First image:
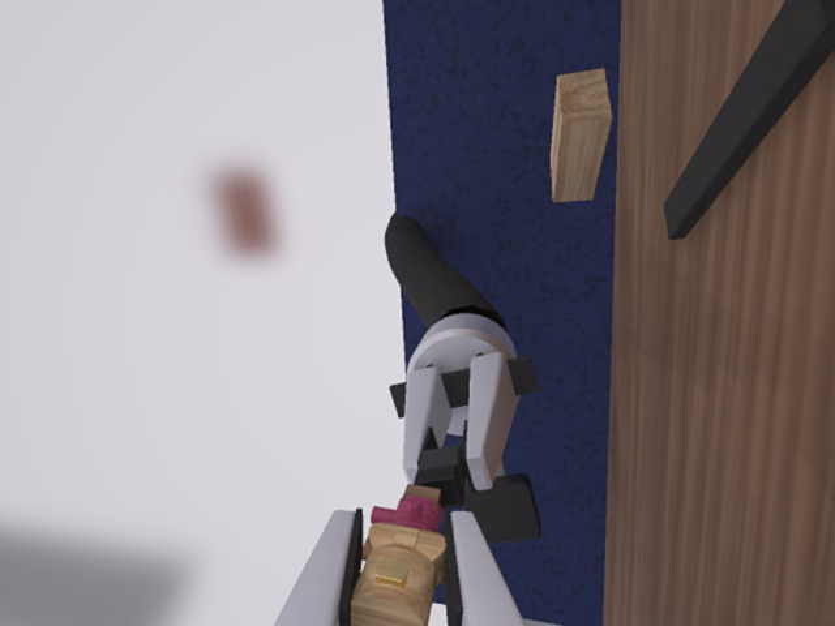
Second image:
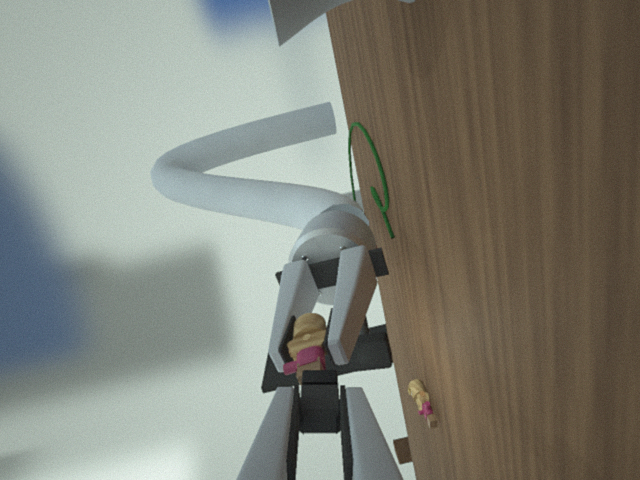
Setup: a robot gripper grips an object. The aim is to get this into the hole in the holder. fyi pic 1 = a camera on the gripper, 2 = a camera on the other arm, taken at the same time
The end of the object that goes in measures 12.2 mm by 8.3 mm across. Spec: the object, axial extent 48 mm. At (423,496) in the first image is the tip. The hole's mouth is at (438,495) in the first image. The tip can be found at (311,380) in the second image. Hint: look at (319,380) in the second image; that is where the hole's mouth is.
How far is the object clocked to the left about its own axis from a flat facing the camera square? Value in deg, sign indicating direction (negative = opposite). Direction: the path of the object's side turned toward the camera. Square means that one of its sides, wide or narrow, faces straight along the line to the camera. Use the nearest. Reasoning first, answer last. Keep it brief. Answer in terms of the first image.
Across its tip, its midline runs from (408,493) to (439,498)
Square to the camera, that would run from (408,490) to (438,501)
So it's rolled about 12° to the left
Answer: 12

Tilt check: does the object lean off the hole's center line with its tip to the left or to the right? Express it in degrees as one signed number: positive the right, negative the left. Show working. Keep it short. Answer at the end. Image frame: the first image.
Tip at (423,496)
30 mm back along its center line: (402,564)
If it were straight, that would be at (406,564)
The difference has a component of 4.0 px to the left
At about 3.48 px/mm, that's 4.0 / 3.48 = 1.1 mm
Its tail end leans asin(1.1 / 30) = 2° that way, so its tip points to the right
Answer: 2

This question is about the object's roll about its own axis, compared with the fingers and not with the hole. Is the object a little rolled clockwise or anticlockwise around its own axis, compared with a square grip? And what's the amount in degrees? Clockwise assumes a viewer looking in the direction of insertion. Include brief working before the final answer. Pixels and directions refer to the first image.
Across its tip, its midline runs from (408,493) to (439,498)
Square in the fingers, that would run from (408,493) to (439,498)
So it's rolled about 0°
Answer: 0 degrees

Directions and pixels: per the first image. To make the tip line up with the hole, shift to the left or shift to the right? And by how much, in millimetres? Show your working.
Tip at (423,496), hole at (438,495)
Gap along the axis ≈ 3.3 mm
Pushed straight in, it lands at (425,490)
Its miss has a component of 13.8 px to the left
Scale that way ≈ 2.72 px/mm
Offset = 13.8 / 2.72 = 5.1 mm
Answer: Right, 5.1 mm

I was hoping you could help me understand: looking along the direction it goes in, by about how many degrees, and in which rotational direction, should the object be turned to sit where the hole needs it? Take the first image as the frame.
19° counterclockwise
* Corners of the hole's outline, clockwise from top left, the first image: (419,487), (451,482), (457,503), (425,507)
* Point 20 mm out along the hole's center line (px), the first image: (430,536)
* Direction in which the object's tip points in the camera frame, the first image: [0.22, -0.23, 0.95]
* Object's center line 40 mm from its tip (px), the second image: (310,332)
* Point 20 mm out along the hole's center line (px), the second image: (319,352)
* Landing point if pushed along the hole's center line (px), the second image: (310,385)
